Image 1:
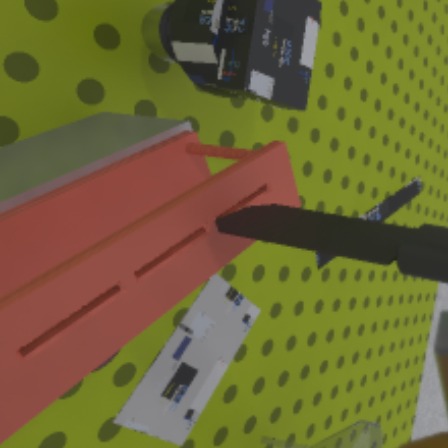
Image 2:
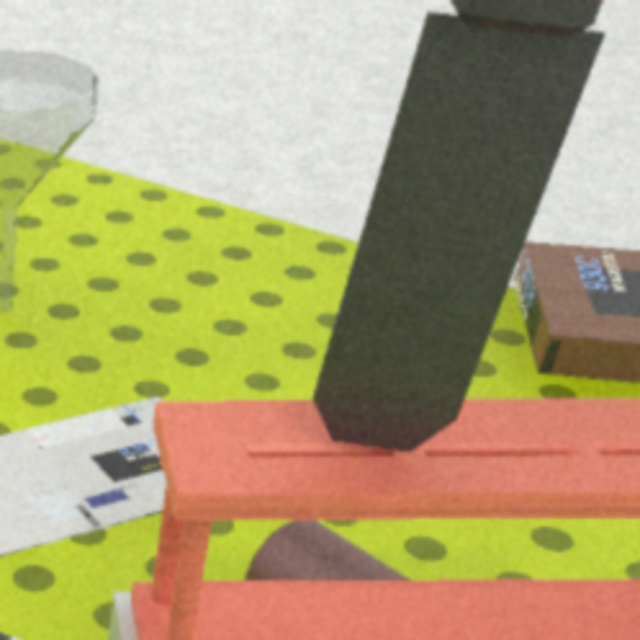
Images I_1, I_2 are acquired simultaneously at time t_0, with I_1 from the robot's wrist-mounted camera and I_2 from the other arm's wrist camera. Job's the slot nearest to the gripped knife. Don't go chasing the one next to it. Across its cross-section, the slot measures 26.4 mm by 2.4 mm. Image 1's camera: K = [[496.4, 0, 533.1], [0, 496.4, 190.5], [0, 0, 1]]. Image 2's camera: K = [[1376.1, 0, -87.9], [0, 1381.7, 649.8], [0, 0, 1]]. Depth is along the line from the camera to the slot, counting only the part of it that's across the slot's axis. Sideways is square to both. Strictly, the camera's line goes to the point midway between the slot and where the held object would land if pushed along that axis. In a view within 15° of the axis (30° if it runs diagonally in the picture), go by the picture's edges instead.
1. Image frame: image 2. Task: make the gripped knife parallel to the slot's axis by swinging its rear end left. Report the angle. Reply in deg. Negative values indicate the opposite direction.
4

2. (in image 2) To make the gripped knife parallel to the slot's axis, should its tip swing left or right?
Right

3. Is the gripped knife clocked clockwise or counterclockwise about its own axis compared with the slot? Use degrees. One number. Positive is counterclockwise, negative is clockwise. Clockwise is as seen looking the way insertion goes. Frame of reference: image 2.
-9

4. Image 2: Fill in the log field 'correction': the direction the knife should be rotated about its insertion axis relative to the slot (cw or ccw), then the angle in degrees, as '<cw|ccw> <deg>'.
ccw 9
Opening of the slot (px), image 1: [245, 203]
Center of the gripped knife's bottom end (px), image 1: [231, 213]
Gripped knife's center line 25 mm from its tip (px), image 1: [287, 224]
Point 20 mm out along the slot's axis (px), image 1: [291, 209]
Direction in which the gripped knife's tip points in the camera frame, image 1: [-0.96, -0.14, 0.26]
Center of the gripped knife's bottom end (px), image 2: [371, 446]
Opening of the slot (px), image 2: [323, 450]
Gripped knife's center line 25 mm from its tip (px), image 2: [413, 321]
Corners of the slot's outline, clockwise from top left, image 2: [249, 447], [394, 446], [398, 453], [252, 454]
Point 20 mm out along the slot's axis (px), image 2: [345, 351]
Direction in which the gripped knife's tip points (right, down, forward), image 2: [-0.06, 0.74, 0.67]
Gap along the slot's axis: 1.1 mm
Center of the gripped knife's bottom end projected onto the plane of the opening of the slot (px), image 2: [370, 451]
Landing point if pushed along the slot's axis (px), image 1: [228, 213]

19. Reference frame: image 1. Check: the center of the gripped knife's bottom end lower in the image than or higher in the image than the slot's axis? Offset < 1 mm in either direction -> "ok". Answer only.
Lower
